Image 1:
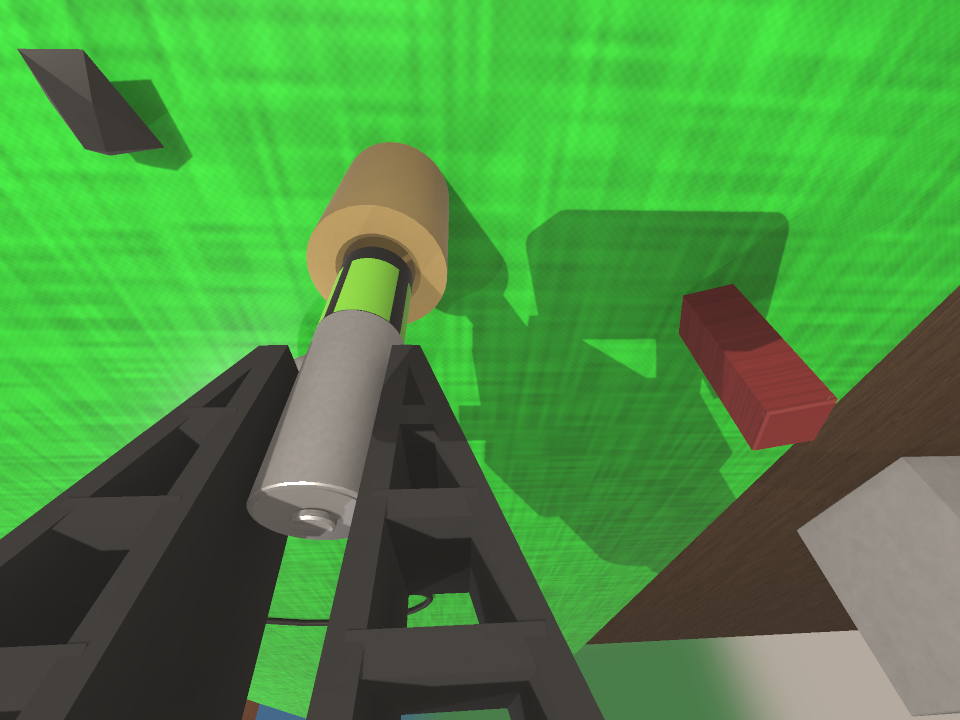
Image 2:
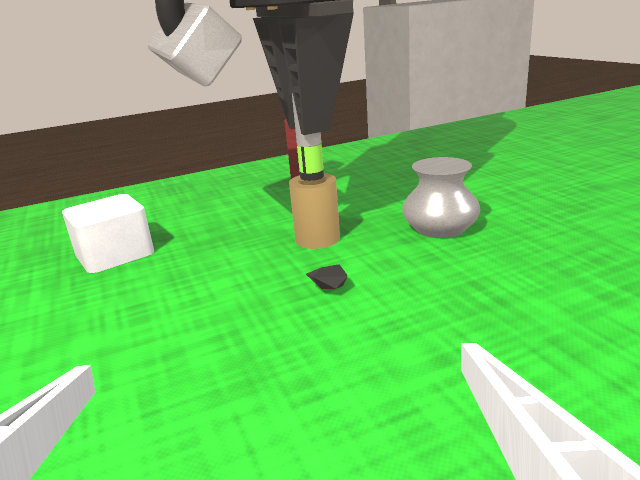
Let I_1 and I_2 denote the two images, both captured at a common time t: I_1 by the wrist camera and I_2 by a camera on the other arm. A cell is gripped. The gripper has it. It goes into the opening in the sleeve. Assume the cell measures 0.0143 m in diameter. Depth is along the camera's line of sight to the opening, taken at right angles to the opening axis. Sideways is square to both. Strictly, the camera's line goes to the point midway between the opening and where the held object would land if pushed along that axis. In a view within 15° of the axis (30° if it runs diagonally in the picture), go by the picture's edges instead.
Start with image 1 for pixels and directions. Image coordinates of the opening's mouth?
(378, 272)
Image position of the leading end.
(377, 278)
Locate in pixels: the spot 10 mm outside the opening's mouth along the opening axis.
(371, 301)
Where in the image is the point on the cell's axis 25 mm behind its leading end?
(355, 363)
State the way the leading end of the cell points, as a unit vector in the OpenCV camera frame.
[-0.05, -0.70, 0.71]
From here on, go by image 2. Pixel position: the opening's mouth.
(312, 180)
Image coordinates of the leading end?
(312, 177)
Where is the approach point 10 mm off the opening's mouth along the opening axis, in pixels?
(311, 164)
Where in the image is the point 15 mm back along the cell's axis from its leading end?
(309, 152)
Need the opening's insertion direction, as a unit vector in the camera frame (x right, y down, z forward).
[0.08, 0.90, 0.42]
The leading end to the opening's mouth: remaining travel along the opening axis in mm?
2 mm
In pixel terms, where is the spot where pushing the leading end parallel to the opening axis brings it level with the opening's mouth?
(312, 180)
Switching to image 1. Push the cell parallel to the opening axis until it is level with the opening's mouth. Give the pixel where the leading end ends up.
(378, 272)
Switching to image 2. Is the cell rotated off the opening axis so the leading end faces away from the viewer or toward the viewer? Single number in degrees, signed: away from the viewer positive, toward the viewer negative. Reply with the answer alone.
0
